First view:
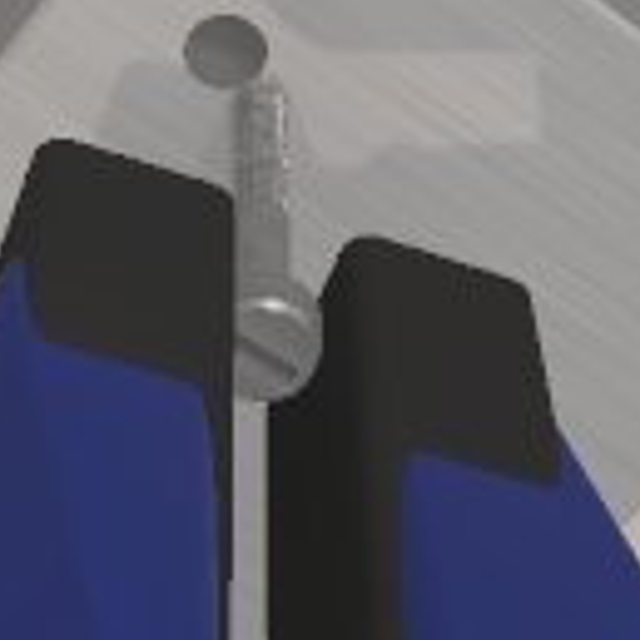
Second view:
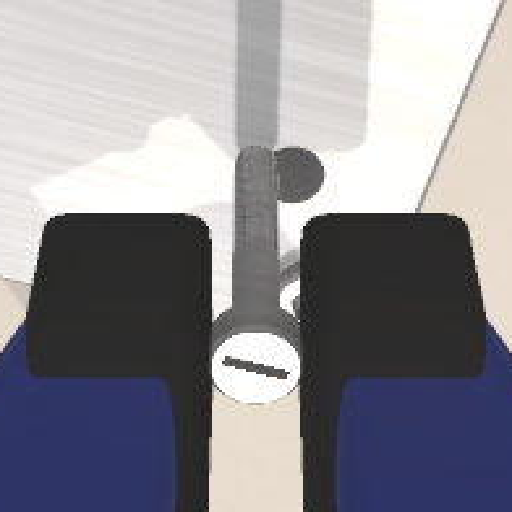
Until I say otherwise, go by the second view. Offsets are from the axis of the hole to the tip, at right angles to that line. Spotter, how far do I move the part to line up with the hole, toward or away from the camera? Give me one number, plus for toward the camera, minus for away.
-1.7 mm

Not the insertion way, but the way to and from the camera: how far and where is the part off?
1.7 mm too close to the camera

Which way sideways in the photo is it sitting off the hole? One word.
left

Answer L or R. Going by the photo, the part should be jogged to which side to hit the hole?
R

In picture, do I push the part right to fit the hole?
Yes
